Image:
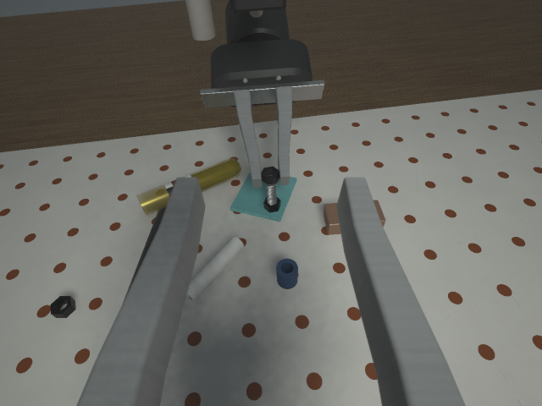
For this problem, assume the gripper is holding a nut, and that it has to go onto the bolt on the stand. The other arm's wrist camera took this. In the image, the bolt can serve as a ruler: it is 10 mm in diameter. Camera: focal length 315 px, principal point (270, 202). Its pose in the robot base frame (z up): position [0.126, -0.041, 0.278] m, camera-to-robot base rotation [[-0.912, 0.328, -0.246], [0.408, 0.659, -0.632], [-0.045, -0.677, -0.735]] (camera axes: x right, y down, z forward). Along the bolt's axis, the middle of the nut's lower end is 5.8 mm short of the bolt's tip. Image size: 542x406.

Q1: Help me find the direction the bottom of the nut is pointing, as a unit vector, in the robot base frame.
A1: [0.00, 0.00, -1.00]
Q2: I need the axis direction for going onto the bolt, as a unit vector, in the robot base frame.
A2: [0.00, 0.00, -1.00]
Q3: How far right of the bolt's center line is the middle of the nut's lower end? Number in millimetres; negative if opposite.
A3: -0.1
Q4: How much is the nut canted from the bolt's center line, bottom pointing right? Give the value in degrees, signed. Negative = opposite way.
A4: 0
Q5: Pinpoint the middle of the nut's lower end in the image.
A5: (270, 178)
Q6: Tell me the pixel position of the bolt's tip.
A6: (270, 183)
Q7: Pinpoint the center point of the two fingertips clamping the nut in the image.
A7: (270, 182)
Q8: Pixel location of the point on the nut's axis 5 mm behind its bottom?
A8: (270, 175)
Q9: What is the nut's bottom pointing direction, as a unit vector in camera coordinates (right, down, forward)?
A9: [0.04, 0.68, 0.74]
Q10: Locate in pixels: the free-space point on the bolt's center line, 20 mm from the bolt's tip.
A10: (270, 168)
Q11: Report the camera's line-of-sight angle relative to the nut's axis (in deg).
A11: 47 degrees
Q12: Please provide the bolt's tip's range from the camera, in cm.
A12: 31.4 cm
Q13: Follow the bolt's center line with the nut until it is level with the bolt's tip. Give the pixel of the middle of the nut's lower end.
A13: (270, 183)
